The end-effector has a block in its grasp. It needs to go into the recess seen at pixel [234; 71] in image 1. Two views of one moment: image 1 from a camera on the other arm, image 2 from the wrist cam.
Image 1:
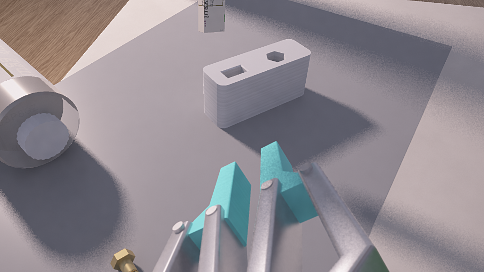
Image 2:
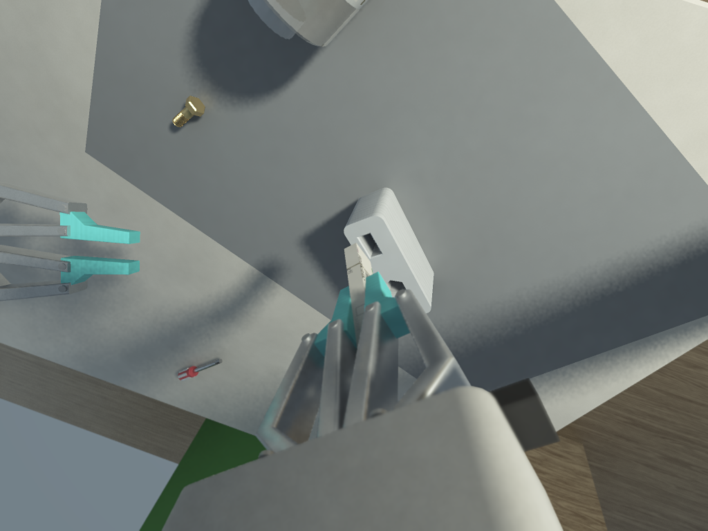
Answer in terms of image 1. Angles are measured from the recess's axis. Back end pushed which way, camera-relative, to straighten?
Toward the camera.
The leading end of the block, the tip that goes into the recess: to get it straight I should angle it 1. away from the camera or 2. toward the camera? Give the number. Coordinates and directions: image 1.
1
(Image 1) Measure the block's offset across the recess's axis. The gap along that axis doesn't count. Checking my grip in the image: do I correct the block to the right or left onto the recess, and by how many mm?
Right, 19 mm
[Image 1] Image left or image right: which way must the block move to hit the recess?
Image right
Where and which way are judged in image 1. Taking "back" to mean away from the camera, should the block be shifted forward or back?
back
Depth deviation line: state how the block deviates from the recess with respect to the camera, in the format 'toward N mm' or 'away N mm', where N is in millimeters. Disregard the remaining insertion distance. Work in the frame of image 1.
toward 2 mm
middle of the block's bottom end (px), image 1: (211, 31)
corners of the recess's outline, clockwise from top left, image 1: (221, 71), (240, 65), (247, 70), (228, 77)
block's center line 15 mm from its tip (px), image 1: (211, 10)
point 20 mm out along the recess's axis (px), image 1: (235, 49)
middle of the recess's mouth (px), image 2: (370, 246)
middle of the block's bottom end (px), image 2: (357, 255)
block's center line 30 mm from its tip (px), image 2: (363, 289)
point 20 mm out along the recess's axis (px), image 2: (364, 262)
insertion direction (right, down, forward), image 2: [0.23, -0.61, 0.76]
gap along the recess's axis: 0.037 m
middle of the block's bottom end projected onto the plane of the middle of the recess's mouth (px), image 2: (369, 224)
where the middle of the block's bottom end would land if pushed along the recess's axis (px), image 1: (212, 72)
